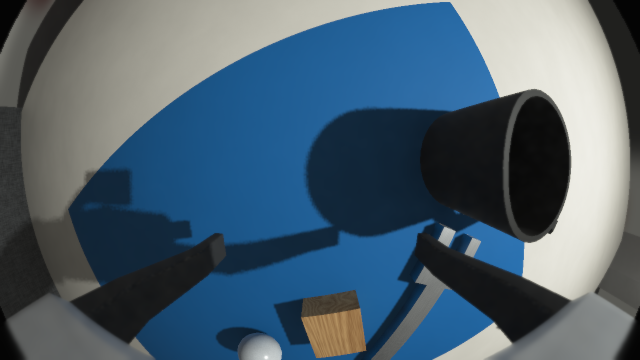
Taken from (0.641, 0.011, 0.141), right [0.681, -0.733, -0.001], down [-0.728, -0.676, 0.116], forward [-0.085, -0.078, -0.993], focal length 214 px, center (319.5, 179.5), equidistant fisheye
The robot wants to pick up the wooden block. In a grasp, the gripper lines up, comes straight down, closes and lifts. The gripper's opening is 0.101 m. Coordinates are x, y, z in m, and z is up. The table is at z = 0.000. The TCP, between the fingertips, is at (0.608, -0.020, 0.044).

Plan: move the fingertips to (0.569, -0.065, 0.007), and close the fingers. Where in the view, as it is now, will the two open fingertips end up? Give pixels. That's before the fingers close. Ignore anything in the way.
(263, 294) and (393, 292)

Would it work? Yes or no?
No

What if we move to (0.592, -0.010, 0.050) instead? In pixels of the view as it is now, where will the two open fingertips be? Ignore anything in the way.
(192, 254) and (386, 261)

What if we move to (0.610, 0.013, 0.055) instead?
(173, 204) and (385, 207)

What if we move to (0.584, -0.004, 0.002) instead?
(215, 227) and (353, 231)

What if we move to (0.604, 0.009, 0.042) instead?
(185, 212) and (375, 215)

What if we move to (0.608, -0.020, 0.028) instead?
(235, 234) and (405, 233)
